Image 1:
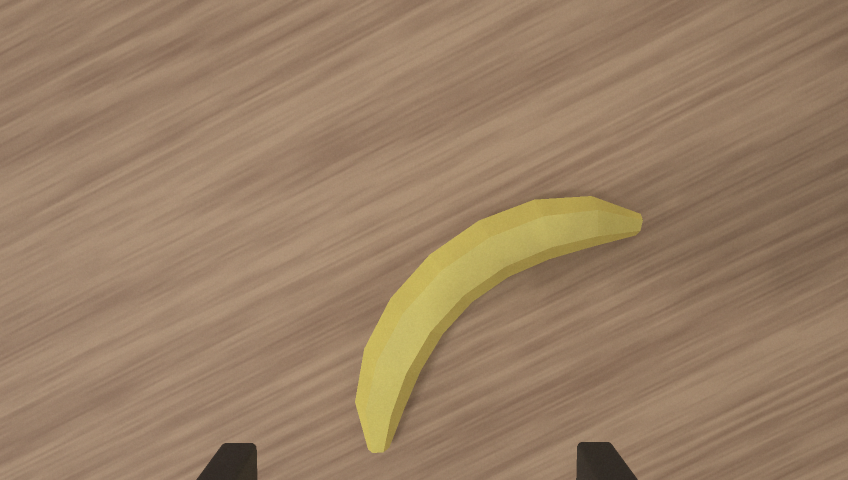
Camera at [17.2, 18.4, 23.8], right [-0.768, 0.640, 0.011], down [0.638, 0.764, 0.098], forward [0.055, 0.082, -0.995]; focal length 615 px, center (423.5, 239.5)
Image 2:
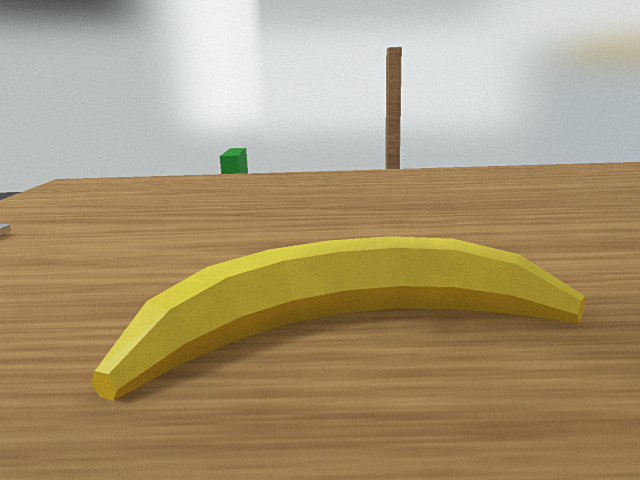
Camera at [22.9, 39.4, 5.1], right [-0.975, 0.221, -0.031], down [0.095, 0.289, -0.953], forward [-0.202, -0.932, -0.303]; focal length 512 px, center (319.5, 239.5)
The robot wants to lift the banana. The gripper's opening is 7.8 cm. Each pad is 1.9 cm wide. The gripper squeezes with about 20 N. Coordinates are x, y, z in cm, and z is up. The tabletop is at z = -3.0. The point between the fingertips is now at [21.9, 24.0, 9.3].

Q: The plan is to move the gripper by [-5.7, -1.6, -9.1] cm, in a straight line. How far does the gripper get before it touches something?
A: All the way
